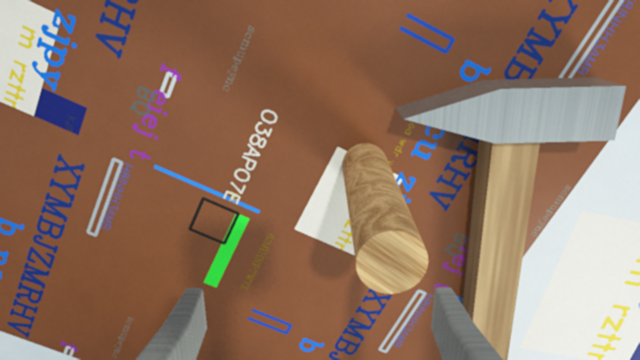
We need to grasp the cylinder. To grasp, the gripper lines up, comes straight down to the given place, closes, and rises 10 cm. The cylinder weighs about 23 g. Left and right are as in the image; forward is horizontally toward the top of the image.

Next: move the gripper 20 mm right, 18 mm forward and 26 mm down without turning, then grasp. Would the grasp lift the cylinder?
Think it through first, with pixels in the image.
Open fingertips: [276, 218] and [478, 217]
Their height above the table: 75 mm
Way in: clear.
The fingers overlap it by 19 mm from their tips.
Width at the pads: 22 mm
Once gripped, the pads press on it head-on.
Weight: about 23 g
Center of mass: [375, 202], 6 mm horizontally from the middle of where it's gripped
The pads can hold that.
Answer: Yes.

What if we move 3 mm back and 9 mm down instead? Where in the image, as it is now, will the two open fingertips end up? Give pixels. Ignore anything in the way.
[212, 300] and [425, 299]
